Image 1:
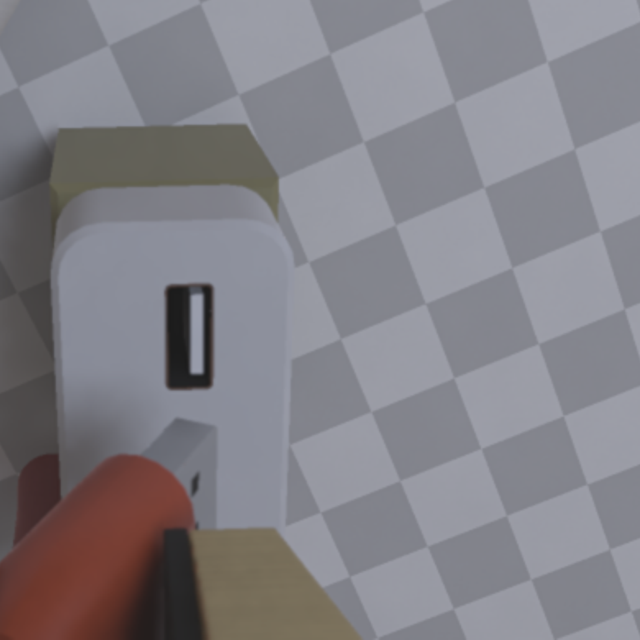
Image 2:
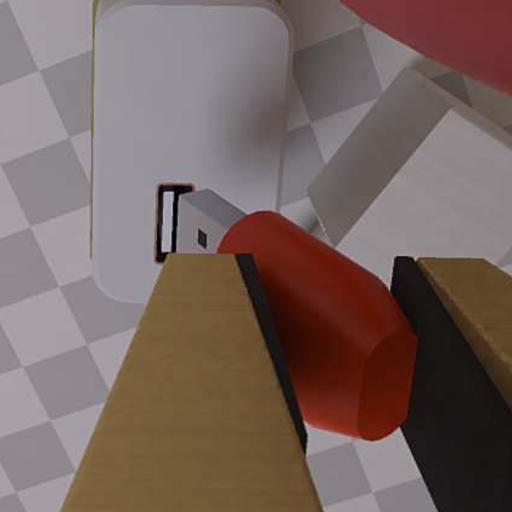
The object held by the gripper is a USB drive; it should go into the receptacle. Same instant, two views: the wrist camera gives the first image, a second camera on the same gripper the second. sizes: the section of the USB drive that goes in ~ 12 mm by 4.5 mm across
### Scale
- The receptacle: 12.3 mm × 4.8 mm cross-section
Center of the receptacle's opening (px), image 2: [174, 224]
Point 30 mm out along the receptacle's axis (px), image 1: [218, 482]
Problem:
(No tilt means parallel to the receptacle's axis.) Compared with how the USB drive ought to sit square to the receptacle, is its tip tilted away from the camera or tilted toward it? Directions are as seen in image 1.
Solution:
Away from the camera
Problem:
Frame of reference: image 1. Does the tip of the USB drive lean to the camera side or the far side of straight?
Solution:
It leans to the far side, by 6°.
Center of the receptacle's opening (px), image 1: [189, 337]
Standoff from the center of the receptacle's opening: 17 mm
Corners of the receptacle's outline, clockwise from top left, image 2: [158, 184], [192, 185], [189, 263], [155, 262]
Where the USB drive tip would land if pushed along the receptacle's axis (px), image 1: [183, 394]
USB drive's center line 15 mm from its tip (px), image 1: [128, 557]
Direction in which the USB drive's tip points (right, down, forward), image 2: [-0.46, -0.30, 0.84]
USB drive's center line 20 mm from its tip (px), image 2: [293, 313]
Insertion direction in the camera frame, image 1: [-0.03, -0.33, 0.94]
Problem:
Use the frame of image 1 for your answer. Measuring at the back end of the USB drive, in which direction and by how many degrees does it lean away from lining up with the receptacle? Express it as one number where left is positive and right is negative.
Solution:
+28°
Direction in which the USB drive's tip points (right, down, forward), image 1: [0.44, -0.29, 0.85]
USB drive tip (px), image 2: [191, 234]
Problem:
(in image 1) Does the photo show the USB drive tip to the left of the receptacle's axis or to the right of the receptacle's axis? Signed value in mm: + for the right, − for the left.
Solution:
-2
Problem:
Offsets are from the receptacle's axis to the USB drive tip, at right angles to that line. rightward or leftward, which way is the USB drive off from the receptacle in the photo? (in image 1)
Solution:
leftward
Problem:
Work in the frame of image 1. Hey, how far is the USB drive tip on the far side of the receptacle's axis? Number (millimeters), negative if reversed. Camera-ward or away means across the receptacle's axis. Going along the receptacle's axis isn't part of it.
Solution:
7
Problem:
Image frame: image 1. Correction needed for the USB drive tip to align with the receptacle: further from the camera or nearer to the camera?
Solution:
Nearer
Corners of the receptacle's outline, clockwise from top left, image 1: [167, 286], [211, 285], [210, 386], [168, 388]
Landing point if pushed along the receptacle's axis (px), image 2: [181, 179]
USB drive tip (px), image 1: [196, 474]
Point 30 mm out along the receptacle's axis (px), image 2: [191, 341]
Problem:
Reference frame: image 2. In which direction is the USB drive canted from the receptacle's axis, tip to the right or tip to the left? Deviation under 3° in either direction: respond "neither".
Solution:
Left
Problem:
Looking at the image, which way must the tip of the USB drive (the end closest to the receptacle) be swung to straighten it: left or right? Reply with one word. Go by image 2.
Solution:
right
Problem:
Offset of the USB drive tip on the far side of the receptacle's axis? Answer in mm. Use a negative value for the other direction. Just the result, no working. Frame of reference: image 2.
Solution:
-7
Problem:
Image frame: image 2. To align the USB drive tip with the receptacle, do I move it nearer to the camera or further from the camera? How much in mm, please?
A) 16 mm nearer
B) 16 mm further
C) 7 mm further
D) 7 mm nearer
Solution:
C
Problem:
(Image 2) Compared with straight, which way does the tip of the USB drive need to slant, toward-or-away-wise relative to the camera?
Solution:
Away from the camera
